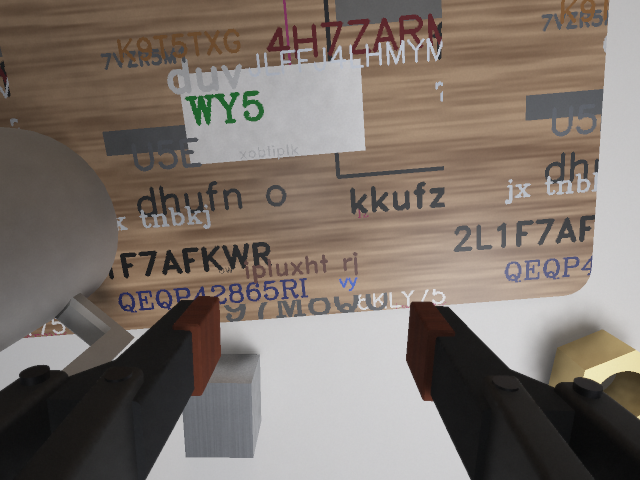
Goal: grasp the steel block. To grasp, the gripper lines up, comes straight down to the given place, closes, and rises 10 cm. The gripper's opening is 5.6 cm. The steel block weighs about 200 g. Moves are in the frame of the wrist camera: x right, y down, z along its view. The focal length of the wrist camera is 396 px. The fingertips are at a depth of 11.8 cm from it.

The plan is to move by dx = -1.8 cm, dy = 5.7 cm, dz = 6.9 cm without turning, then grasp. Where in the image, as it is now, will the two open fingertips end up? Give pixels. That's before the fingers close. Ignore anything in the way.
(218, 416) and (336, 418)

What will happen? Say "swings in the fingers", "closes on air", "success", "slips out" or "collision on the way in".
collision on the way in

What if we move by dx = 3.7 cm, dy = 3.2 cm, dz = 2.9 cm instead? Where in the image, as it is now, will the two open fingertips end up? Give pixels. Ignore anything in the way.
(340, 394) and (490, 398)
